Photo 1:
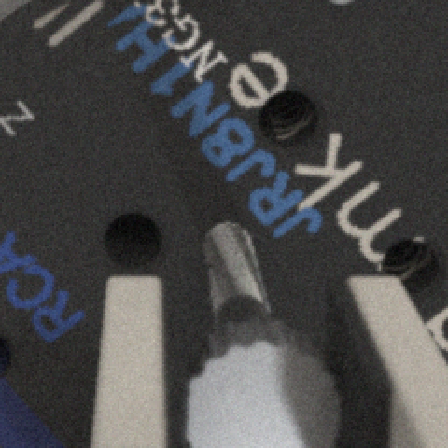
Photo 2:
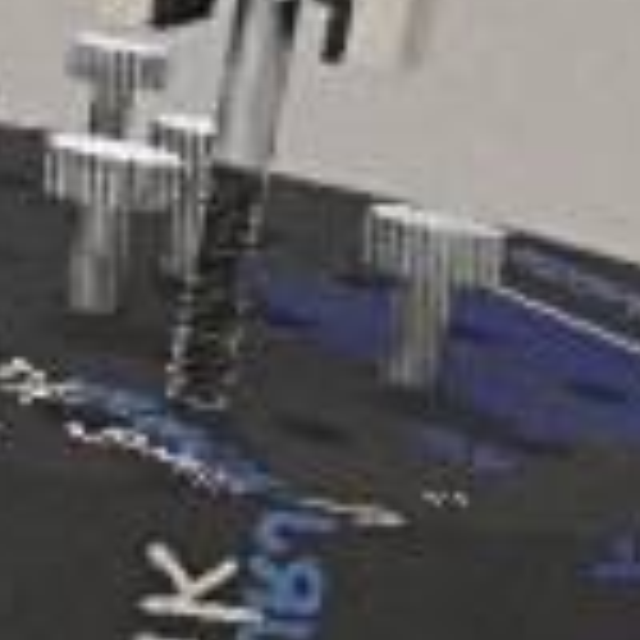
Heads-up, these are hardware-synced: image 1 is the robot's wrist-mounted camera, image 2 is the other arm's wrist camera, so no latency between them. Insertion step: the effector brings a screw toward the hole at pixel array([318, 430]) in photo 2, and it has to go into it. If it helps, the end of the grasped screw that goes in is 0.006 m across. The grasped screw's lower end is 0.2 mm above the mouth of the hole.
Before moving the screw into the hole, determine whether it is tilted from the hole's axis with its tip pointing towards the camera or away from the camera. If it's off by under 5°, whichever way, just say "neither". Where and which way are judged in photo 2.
neither

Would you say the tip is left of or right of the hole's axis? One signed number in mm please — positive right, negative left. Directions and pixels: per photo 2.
-12

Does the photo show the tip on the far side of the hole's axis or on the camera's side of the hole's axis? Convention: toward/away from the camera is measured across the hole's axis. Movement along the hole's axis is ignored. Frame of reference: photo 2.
far side

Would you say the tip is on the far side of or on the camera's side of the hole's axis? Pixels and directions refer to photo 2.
far side
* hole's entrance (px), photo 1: (132, 243)
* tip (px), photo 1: (227, 244)
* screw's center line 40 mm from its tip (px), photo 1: (259, 400)
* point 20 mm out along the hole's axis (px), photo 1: (130, 306)
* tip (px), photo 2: (196, 401)
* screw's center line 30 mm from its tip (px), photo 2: (254, 81)
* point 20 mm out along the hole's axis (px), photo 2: (360, 218)
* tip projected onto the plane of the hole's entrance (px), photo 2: (195, 403)
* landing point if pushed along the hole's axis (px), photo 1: (227, 243)

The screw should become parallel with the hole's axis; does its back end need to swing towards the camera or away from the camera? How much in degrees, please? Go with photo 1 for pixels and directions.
towards, 0.6°
